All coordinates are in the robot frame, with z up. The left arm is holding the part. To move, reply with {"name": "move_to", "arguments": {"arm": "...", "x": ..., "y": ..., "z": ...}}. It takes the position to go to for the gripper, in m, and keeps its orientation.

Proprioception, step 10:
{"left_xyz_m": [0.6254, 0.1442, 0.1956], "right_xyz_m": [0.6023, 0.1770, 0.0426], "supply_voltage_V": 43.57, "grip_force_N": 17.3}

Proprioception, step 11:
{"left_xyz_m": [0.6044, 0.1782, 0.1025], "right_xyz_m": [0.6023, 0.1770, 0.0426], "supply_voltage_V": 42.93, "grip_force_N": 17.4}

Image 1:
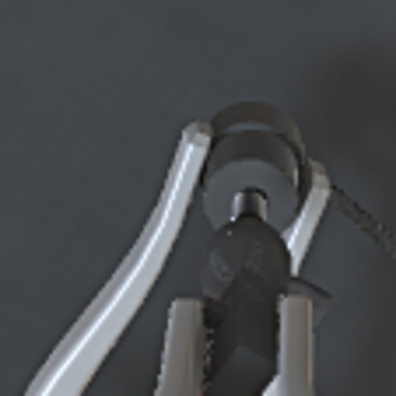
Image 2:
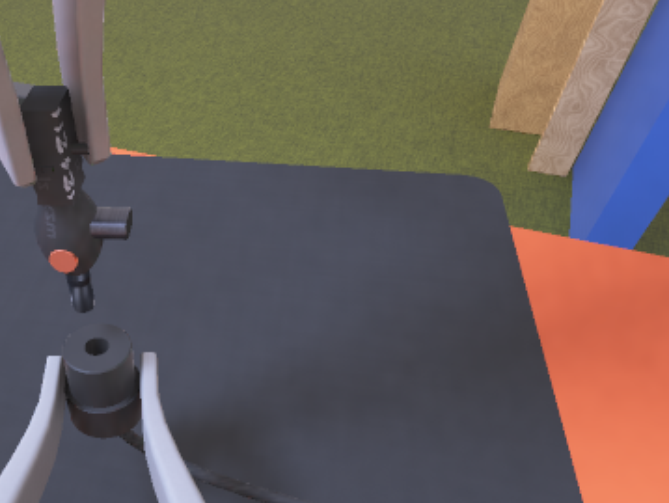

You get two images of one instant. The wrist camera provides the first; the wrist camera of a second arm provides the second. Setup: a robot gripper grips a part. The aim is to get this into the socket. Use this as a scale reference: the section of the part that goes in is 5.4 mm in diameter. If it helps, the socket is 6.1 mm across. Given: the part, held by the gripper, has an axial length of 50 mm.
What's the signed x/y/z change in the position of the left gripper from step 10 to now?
[-0.0210, 0.0340, -0.0931]
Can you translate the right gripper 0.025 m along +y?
{"name": "move_to", "arguments": {"arm": "right", "x": 0.6023, "y": 0.2020, "z": 0.0426}}
